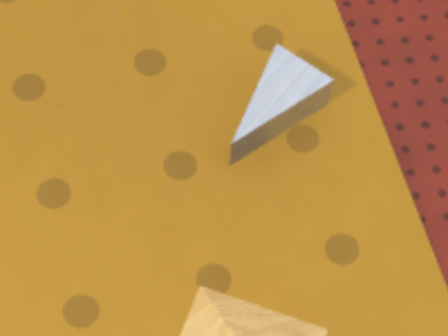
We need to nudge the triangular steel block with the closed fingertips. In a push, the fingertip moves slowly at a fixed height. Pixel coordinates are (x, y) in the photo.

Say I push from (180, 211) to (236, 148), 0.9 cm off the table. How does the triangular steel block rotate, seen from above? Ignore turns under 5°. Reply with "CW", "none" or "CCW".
none
